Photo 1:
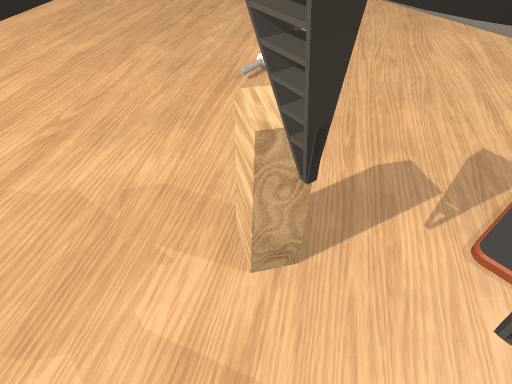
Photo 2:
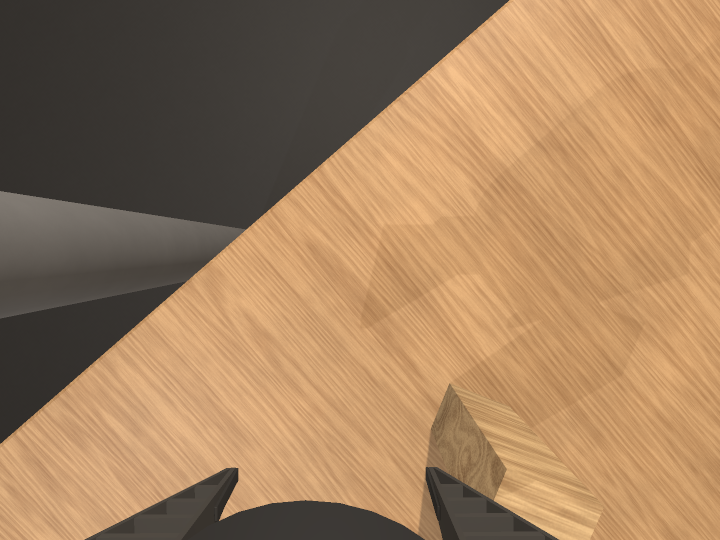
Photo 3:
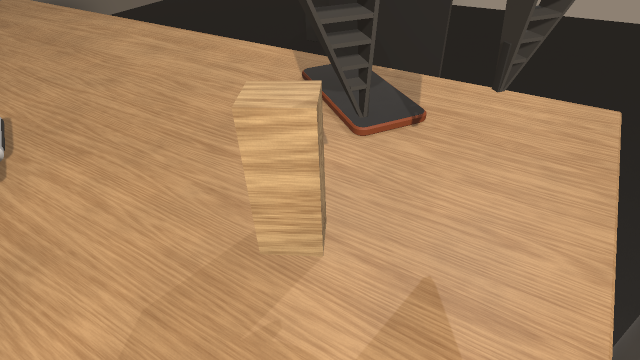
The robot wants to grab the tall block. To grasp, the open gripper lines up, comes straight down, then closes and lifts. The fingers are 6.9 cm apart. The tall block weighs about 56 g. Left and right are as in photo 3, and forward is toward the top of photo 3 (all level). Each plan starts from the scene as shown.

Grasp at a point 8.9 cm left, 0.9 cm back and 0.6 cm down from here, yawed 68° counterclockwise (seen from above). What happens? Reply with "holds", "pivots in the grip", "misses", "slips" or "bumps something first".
holds

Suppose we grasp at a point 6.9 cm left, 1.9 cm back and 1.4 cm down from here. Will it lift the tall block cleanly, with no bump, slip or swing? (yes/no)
yes

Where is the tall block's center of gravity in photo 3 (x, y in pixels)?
(287, 175)

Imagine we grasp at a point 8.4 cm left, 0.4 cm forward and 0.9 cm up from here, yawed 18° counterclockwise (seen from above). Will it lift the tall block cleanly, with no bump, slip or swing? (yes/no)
no

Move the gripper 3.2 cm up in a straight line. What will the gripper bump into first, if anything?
Nothing

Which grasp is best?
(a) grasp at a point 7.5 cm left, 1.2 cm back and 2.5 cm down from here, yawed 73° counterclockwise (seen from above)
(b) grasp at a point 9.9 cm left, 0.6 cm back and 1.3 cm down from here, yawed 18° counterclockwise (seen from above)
(a)

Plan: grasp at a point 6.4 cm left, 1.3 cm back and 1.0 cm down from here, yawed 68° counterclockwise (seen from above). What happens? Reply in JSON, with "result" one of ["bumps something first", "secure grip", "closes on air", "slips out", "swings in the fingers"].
{"result": "secure grip"}

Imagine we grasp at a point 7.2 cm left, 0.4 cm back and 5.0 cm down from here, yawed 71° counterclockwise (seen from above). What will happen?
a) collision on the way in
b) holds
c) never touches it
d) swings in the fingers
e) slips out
b

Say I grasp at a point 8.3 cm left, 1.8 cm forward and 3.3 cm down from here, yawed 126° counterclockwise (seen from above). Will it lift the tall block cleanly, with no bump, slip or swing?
No.
